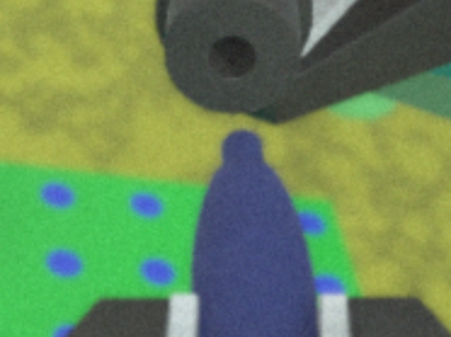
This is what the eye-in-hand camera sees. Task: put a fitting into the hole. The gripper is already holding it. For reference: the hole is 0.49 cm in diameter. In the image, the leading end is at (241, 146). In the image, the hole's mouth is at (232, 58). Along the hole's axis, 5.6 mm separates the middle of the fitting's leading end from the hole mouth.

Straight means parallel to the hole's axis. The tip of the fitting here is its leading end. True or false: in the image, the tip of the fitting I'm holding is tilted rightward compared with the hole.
False
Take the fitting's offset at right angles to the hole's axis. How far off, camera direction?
6.9 mm too far from the camera.
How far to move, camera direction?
6.9 mm toward the camera.
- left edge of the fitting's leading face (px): (220, 146)
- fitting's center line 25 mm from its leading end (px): (254, 310)
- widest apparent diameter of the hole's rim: 48 px
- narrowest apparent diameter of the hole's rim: 42 px
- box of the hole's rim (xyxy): [208, 36, 255, 78]
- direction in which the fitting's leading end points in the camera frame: [-0.02, -0.66, 0.75]
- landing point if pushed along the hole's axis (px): (242, 115)
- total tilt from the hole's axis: 3.2 degrees
